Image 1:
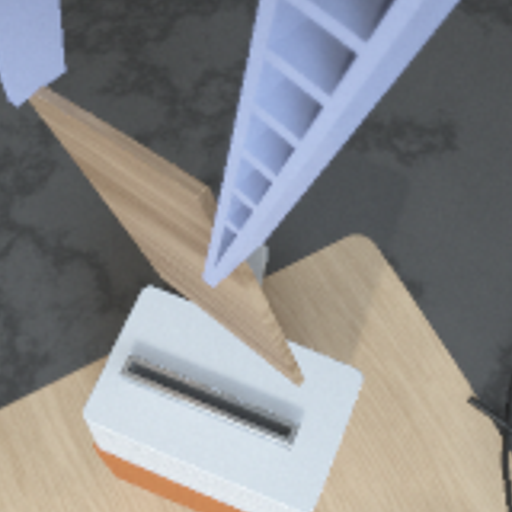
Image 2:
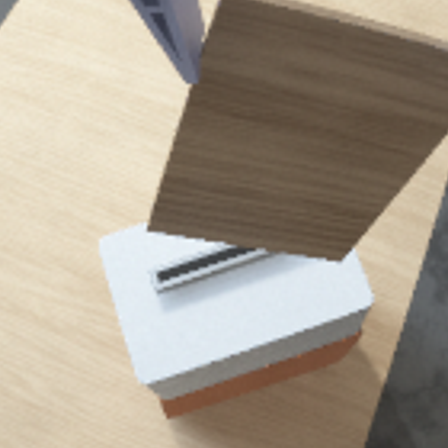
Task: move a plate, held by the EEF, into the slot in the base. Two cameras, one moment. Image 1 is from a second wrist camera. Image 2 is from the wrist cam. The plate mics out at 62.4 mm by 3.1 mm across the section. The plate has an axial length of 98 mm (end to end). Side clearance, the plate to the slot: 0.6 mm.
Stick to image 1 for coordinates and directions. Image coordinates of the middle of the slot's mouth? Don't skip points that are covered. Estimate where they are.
(209, 399)
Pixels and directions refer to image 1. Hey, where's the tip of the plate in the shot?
(229, 325)
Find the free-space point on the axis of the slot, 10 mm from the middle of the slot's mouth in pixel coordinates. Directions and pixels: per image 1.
(210, 391)
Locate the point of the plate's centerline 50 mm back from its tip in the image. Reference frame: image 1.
(176, 243)
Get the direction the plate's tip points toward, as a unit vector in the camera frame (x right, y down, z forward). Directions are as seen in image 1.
[0.38, 0.39, 0.84]
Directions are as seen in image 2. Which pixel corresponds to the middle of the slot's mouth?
(239, 250)
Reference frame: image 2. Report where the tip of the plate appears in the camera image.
(246, 243)
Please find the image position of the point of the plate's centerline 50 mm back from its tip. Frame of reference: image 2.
(297, 153)
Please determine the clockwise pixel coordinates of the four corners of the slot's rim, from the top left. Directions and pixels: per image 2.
(155, 272), (318, 218), (322, 228), (159, 283)
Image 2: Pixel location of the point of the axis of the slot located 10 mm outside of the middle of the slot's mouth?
(237, 241)
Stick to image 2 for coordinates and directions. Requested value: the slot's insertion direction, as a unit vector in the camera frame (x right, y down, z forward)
[-0.08, 0.32, 0.94]
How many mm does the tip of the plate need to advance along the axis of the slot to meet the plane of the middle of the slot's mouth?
Can't tell exactly at this size: probably 32 to 60 mm. A closer look would help.
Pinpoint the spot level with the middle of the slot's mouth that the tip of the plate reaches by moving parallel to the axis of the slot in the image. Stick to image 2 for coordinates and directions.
(251, 281)
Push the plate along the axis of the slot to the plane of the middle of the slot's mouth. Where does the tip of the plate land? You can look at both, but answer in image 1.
(222, 368)
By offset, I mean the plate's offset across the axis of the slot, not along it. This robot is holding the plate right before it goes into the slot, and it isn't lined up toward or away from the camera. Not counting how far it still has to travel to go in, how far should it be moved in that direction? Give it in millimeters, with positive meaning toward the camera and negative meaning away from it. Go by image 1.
+12.3 mm
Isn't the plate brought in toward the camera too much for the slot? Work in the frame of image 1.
No
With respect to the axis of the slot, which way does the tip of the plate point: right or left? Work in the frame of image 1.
right
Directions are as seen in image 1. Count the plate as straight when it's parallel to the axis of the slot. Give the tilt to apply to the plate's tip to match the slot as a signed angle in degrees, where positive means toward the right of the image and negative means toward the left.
-19°
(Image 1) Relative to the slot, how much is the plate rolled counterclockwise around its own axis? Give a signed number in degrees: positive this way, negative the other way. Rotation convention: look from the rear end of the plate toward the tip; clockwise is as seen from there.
-22
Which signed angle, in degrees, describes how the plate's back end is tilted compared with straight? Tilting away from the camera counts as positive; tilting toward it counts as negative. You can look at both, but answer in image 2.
+7°
